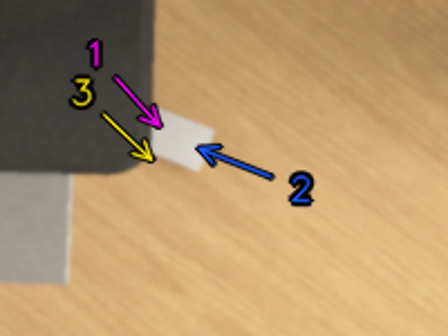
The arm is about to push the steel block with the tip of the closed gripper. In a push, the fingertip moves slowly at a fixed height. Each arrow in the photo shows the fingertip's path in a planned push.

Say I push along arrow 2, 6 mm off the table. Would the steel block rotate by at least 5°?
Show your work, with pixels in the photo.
The push goes from (271, 176) to (199, 148).
In the photo, it goes mostly left.
The center of mass is at (170, 136).
The push's line passes through the center of mass.
Pushing left, through the center of mass, slides it with almost no turn.
Answer: No
